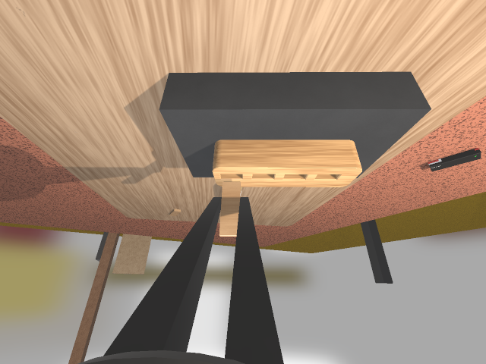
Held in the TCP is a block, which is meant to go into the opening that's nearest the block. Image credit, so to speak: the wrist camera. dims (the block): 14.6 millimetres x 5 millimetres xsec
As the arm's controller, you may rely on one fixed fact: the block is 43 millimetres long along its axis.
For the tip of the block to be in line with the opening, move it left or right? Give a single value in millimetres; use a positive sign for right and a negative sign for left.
-1

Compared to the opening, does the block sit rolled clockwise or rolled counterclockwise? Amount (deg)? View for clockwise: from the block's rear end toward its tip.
0 degrees

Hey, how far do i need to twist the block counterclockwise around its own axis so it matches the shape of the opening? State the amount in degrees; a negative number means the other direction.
0

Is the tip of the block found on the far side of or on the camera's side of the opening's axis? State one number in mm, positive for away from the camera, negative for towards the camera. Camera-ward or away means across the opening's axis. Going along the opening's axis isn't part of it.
0

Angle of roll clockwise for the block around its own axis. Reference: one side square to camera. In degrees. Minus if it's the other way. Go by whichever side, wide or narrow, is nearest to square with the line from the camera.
-5

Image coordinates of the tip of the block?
(231, 182)

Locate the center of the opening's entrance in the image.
(231, 176)

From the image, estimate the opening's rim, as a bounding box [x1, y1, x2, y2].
[219, 174, 242, 179]

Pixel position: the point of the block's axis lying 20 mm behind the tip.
(230, 205)

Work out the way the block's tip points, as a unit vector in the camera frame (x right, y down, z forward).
[0.01, -0.90, 0.45]

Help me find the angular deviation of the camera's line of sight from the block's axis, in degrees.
64

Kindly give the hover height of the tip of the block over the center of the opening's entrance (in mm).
5

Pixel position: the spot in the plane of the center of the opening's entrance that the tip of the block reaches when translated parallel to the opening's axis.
(232, 177)
